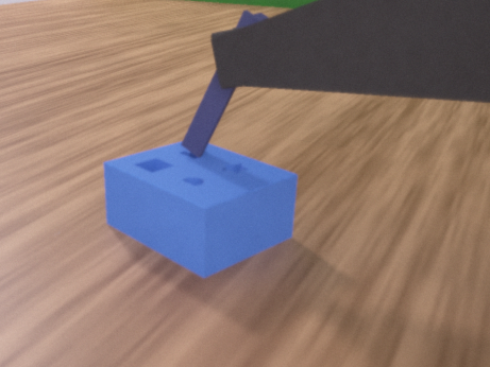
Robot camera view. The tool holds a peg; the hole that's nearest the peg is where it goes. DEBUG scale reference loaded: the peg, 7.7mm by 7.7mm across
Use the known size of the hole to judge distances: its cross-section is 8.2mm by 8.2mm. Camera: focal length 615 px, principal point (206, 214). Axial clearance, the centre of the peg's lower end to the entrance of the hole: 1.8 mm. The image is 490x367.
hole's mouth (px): (195, 153)
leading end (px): (195, 148)
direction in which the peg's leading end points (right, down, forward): [-0.39, 0.73, 0.57]
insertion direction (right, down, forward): [-0.02, 0.91, 0.42]
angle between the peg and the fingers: 50.2°
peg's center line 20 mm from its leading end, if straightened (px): (196, 89)
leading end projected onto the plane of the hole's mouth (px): (195, 153)
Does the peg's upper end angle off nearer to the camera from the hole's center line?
yes
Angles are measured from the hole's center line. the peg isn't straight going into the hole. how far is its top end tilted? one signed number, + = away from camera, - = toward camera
-13.3°
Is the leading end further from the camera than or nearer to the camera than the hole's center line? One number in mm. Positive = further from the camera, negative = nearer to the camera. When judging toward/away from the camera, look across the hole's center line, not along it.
-0.1
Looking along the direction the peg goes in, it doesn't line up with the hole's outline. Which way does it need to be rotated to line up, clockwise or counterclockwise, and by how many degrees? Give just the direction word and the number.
clockwise 17.5
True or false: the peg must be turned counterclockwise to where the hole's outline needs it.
False
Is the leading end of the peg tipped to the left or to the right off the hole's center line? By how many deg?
left, 21.8°
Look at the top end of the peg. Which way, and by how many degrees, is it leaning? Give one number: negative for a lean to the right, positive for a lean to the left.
-21.8°
